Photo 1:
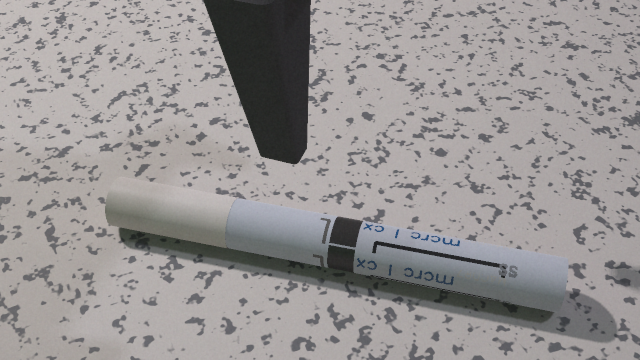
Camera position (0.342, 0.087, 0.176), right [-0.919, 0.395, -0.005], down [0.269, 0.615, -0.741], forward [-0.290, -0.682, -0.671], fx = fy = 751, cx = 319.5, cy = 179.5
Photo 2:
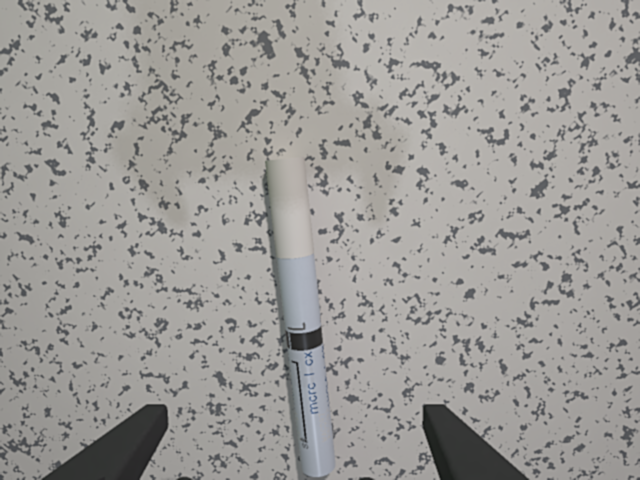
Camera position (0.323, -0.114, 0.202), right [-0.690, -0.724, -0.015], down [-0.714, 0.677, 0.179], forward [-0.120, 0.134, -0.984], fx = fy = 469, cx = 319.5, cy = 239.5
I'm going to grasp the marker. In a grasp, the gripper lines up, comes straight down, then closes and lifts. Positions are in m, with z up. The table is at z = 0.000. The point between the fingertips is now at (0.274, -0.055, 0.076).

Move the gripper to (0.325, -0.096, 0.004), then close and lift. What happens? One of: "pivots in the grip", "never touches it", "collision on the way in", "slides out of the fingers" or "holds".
holds
